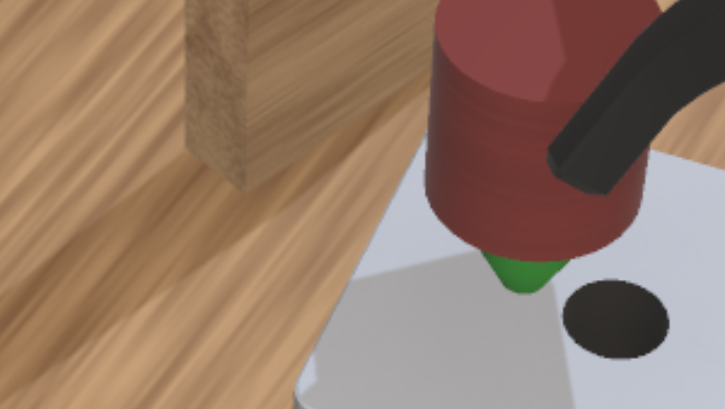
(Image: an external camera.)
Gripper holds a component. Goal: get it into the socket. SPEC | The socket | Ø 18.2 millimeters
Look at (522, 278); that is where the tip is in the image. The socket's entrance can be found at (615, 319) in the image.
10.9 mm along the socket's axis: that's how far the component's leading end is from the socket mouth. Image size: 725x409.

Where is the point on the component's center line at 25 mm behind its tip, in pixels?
(534, 170)
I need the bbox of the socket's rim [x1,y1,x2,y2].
[562, 279, 669, 359]
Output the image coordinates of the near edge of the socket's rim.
(610, 358)
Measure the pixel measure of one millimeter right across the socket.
5.9
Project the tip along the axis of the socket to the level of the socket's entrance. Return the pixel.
(517, 321)
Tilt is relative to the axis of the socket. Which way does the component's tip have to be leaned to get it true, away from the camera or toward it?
Away
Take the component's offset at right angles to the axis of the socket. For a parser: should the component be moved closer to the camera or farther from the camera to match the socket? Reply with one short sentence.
It should be moved farther from the camera.
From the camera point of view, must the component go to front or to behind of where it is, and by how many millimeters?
To behind, 3.7 mm
